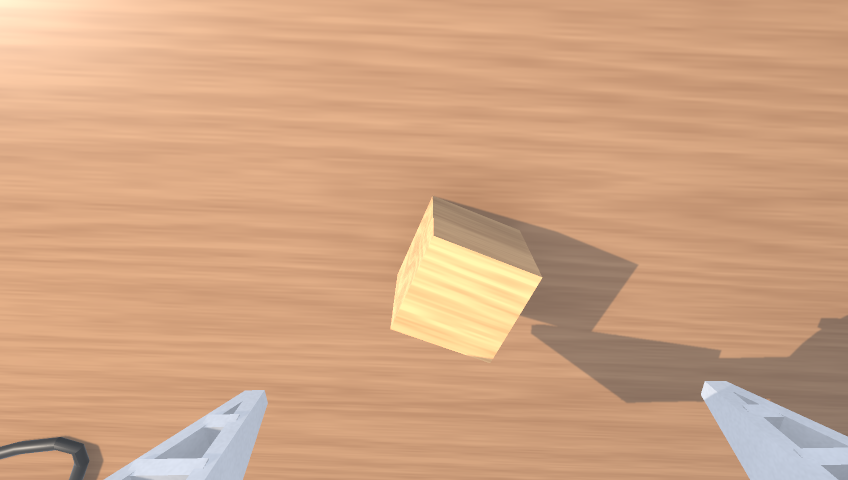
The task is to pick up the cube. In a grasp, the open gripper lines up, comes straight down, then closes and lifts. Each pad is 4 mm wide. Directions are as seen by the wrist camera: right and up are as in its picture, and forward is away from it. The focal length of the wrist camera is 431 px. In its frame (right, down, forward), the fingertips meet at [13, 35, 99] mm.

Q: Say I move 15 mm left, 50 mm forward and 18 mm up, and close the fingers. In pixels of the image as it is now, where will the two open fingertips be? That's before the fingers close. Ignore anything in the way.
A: [275, 294] and [564, 286]

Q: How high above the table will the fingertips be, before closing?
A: 10 mm

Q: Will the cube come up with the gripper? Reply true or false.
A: true

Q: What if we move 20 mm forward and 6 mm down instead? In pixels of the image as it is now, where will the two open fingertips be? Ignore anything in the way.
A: [292, 392] and [655, 385]

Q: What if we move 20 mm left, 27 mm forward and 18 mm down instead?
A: [231, 423] and [573, 417]
